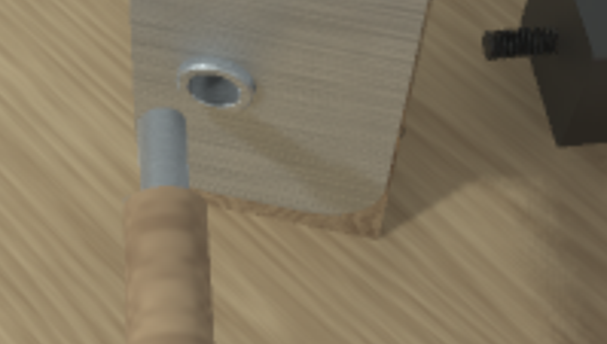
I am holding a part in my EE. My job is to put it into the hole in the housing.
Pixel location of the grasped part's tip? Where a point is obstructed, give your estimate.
[162, 120]
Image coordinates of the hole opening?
[214, 91]
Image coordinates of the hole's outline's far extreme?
[209, 105]
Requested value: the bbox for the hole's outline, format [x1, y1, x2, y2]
[188, 74, 240, 106]
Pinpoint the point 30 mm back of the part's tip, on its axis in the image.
[169, 313]
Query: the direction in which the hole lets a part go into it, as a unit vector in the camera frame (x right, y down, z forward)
[0.23, -0.77, 0.60]
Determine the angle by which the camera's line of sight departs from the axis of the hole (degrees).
56 degrees
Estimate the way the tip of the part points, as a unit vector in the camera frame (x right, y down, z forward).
[-0.03, -0.78, 0.62]
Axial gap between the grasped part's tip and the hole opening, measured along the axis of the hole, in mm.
6 mm
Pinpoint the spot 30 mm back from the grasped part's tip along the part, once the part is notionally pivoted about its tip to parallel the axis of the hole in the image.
[107, 308]
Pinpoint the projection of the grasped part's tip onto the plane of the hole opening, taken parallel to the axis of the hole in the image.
[172, 84]
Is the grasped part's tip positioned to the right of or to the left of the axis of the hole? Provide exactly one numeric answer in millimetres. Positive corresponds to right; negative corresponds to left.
-6
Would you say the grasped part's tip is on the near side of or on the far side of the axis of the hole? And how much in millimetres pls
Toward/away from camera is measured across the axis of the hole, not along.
far side, 1 mm
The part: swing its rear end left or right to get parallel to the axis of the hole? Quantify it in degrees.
left, 15 degrees
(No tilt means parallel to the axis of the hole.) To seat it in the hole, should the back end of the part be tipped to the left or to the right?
left
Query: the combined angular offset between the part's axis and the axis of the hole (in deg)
15 degrees
